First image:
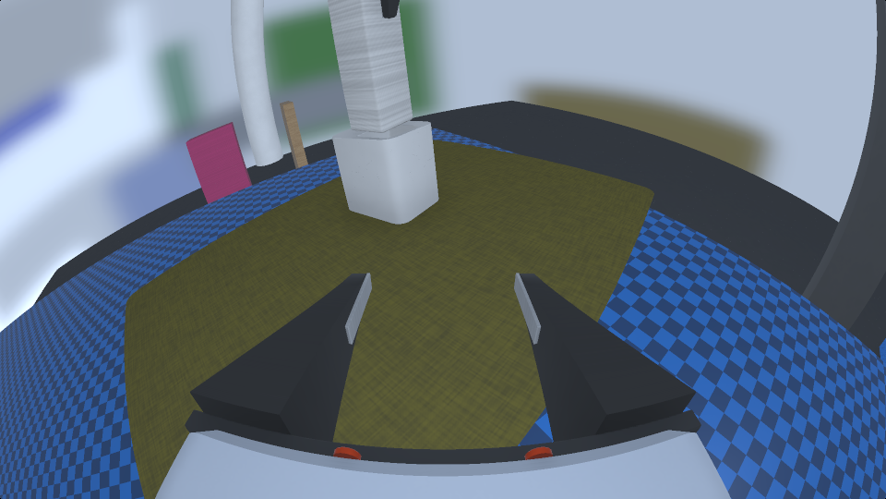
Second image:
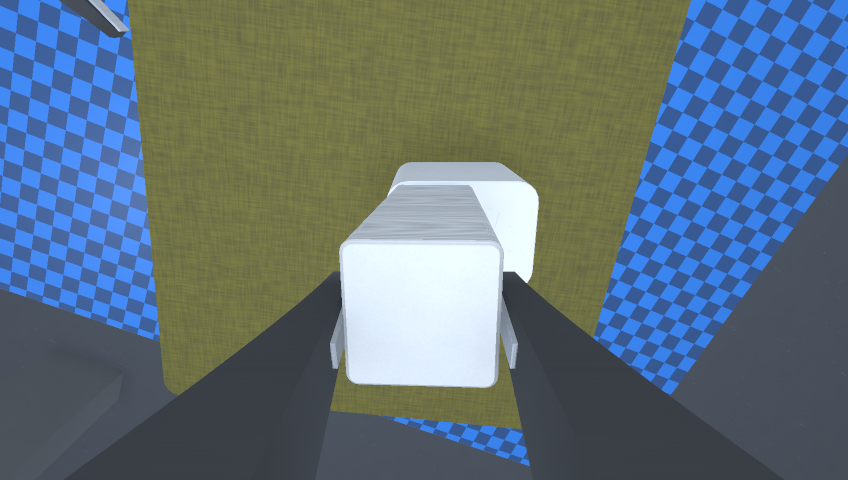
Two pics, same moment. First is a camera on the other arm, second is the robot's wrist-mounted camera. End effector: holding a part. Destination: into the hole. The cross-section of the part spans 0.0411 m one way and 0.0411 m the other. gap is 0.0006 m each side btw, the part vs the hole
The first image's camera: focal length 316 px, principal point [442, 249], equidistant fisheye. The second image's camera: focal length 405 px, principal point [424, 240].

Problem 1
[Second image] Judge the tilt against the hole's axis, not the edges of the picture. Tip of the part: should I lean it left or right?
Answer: Left.
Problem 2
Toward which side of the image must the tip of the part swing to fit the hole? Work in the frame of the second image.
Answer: Left
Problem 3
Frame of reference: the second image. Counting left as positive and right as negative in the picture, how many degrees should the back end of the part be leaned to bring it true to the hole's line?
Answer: -3°
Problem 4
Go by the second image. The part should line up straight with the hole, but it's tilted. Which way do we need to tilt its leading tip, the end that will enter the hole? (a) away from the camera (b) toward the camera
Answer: b
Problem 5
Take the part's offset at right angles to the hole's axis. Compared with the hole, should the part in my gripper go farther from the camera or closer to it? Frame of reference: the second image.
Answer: It should go farther from the camera.
